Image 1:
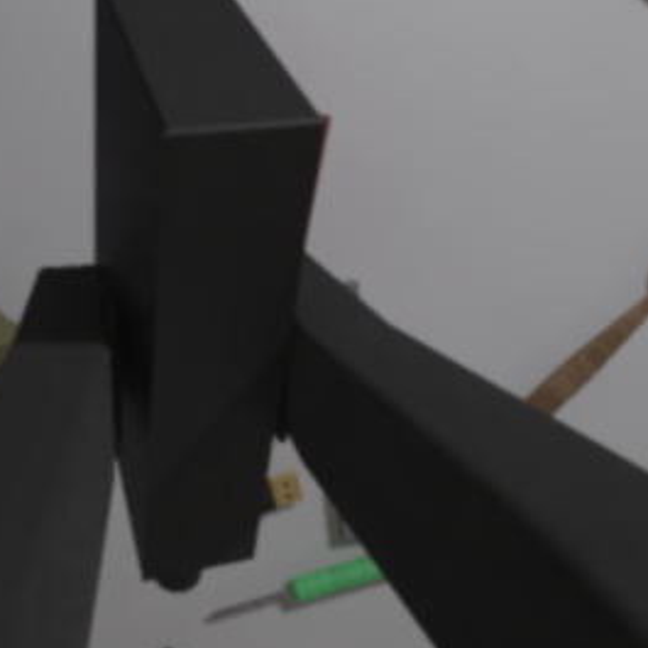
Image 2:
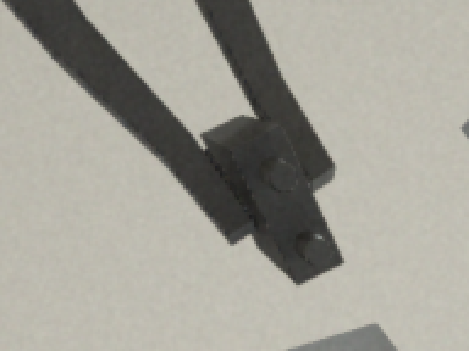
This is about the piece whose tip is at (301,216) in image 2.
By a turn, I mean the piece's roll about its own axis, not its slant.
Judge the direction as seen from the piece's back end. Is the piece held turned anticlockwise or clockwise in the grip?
Anticlockwise

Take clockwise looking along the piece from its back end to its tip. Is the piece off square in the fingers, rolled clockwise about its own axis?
No
